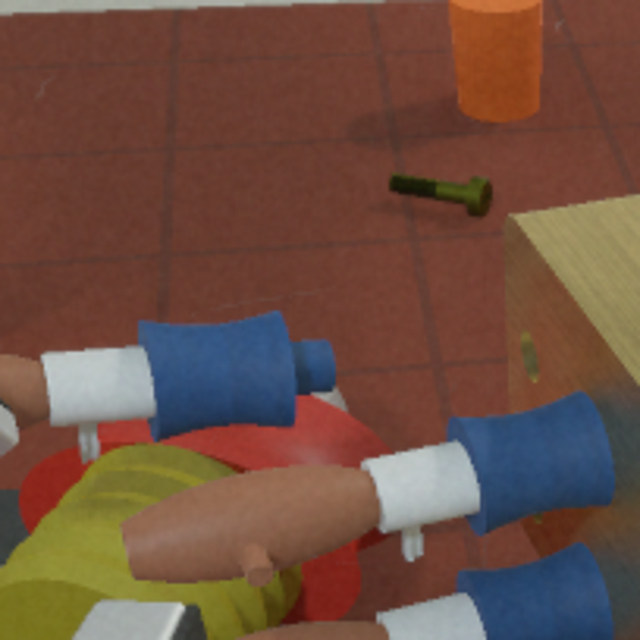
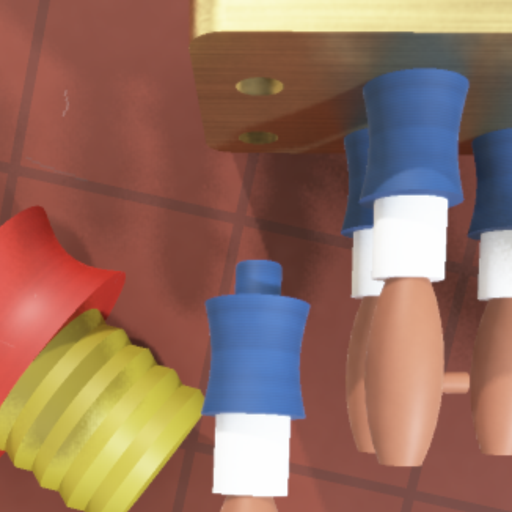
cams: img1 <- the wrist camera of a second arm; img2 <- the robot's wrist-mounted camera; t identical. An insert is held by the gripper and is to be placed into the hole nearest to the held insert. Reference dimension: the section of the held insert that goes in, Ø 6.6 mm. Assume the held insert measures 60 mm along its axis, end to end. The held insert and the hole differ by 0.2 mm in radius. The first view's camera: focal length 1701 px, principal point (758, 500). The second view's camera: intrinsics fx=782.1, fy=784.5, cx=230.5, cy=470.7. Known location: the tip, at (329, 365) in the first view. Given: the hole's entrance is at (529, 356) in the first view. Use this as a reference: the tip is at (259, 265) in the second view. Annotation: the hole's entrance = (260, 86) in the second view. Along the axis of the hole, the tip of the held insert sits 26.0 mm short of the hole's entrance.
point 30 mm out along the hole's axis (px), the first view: (301, 401)
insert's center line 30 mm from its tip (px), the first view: (70, 388)
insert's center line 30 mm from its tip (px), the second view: (250, 475)
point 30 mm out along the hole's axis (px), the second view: (255, 297)
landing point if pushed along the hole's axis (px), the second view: (262, 74)
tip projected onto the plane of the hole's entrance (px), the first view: (529, 328)

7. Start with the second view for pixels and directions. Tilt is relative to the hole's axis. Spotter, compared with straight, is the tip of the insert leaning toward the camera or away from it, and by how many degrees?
Away from the camera, 6.0°

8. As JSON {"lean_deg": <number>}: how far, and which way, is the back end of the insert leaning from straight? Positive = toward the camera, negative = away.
{"lean_deg": 6.0}

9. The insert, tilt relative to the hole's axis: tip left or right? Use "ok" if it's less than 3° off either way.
ok

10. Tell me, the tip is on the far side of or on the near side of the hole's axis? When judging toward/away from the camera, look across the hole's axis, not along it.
near side

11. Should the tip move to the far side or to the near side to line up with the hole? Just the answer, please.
far side
